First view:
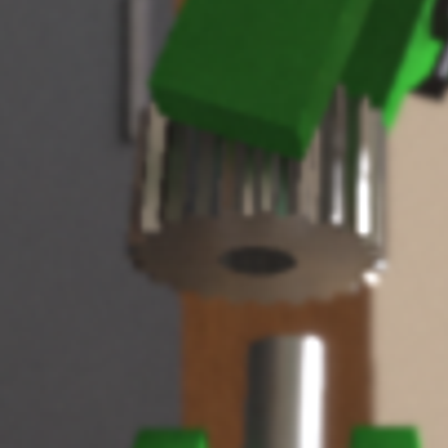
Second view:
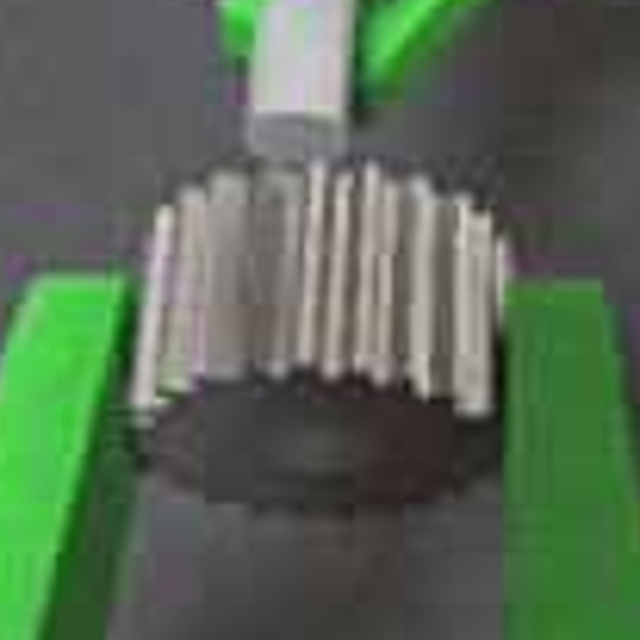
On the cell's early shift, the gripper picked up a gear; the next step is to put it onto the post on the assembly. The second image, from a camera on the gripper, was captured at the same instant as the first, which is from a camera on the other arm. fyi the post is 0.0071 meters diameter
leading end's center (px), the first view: (257,261)
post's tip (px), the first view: (285,347)
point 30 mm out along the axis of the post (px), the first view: (296,65)
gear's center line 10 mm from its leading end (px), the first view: (262,164)
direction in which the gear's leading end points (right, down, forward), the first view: [0.00, 0.92, -0.40]
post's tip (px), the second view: (295,139)
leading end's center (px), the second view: (328,257)
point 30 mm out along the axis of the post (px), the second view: (259,571)
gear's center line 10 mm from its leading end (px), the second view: (319,395)
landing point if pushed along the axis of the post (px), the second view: (335,159)
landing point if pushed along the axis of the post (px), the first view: (254,339)
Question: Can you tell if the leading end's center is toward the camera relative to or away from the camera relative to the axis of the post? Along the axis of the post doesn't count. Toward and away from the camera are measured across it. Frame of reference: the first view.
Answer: toward
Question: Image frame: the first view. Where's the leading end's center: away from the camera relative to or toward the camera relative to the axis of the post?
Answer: toward
